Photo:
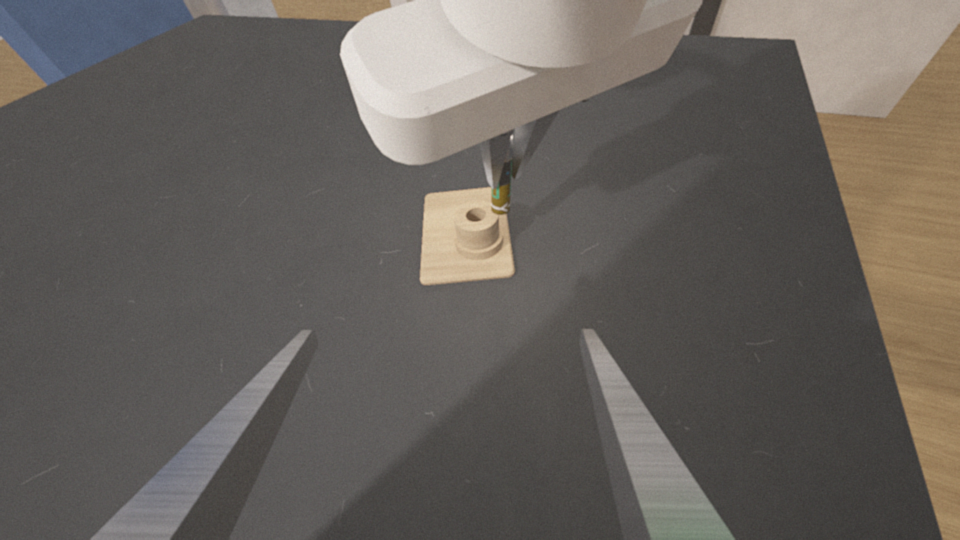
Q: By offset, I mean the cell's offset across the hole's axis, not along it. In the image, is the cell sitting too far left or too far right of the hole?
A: Right
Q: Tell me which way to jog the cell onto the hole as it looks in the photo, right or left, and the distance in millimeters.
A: Left, 13.9 millimeters
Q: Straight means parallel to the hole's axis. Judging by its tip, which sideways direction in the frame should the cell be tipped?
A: Right
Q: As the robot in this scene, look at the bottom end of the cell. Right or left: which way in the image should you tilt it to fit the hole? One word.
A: right
